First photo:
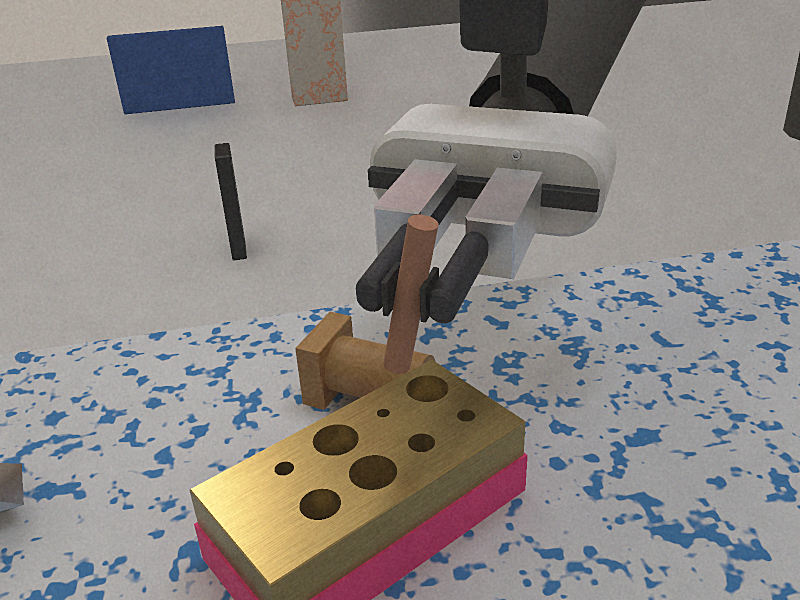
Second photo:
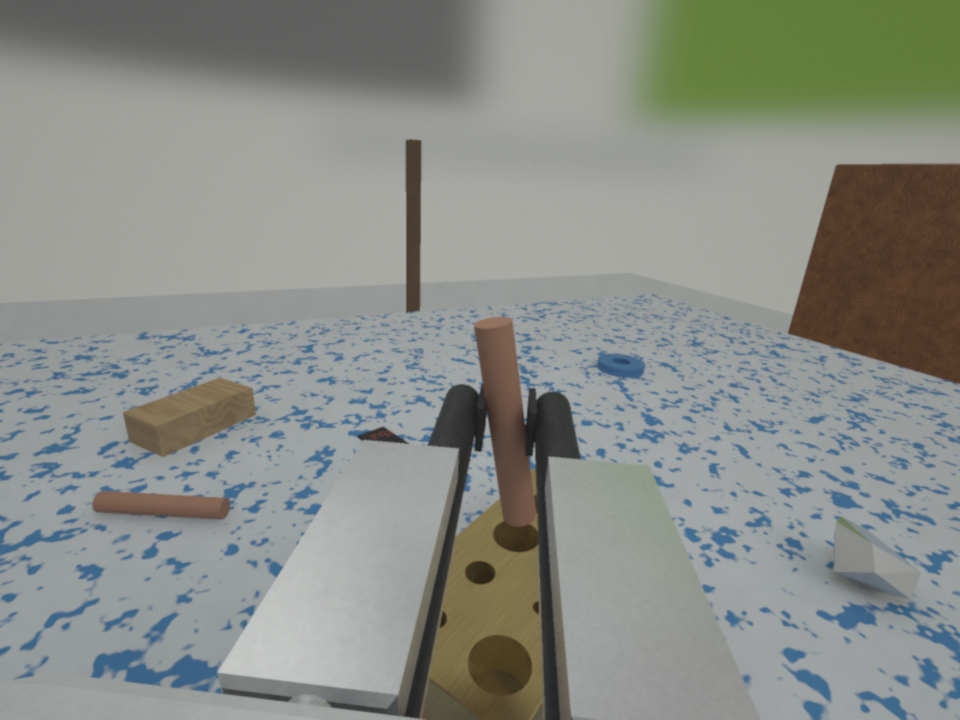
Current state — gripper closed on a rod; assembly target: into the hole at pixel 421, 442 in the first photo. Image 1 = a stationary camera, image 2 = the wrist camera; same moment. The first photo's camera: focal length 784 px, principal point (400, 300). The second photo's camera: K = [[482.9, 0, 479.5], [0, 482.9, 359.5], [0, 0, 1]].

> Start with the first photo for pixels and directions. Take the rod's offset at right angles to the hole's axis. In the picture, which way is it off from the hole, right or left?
left
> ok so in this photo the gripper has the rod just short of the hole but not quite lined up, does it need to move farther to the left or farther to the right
farther to the right
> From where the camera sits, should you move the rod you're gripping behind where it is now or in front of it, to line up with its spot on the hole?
In front
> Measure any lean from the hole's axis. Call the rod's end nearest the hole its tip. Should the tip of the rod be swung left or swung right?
It should be swung right.
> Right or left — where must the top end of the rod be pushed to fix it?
It must be pushed to the left.
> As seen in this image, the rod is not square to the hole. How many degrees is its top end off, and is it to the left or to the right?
10 degrees, to the right
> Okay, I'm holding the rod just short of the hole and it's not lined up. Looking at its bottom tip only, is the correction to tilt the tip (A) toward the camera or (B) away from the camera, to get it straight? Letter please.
A
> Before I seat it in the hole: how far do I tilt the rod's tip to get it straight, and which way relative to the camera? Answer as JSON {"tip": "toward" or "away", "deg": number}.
{"tip": "toward", "deg": 3}
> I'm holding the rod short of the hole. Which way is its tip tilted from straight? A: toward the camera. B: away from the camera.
B
